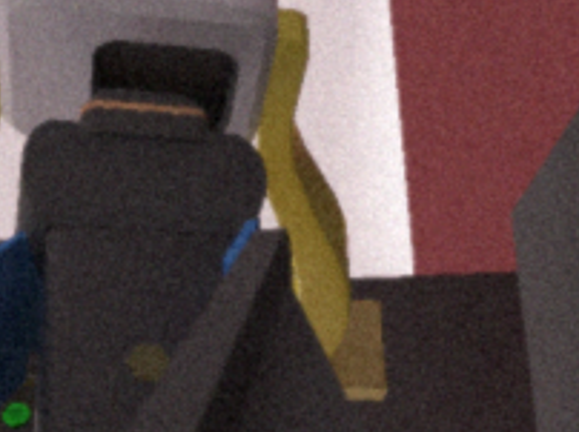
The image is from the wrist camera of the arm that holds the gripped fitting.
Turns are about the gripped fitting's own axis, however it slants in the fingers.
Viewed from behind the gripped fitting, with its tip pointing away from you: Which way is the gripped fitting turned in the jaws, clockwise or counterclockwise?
Clockwise
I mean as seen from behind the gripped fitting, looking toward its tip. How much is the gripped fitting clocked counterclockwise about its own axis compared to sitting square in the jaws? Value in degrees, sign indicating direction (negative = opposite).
-19
